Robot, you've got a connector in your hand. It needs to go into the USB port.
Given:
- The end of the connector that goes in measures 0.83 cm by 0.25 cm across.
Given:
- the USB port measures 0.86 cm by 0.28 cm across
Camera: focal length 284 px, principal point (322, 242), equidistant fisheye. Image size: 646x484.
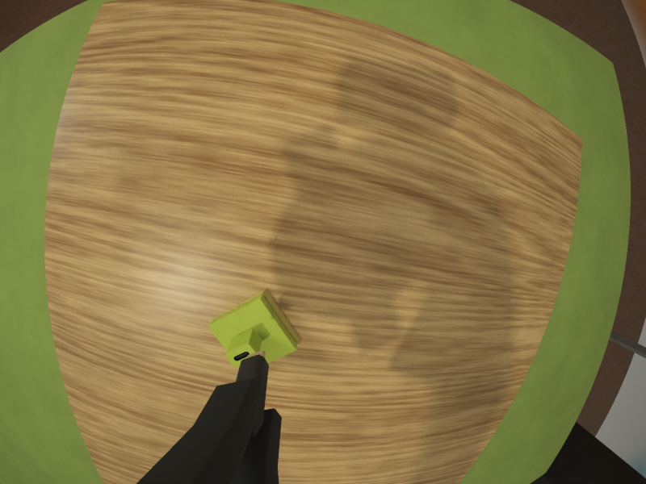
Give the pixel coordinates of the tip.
(256, 354)

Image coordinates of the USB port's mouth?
(241, 356)

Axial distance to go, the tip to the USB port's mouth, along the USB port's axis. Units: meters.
0.0101 m

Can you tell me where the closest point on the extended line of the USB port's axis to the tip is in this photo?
(237, 369)

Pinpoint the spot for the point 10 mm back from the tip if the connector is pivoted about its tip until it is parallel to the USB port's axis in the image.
(253, 368)

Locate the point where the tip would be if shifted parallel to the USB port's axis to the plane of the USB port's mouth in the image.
(259, 342)

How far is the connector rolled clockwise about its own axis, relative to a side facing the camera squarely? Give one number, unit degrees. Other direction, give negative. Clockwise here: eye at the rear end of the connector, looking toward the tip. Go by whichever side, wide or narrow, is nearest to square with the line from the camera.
-36

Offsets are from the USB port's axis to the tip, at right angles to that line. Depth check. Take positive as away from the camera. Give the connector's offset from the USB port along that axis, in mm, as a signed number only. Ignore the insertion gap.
-10.6

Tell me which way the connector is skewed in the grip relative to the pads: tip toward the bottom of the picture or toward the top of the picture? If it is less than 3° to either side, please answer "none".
none

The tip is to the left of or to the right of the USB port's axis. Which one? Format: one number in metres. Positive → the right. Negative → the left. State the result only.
0.0061

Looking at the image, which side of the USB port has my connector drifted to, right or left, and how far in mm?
Right, 6.1 mm
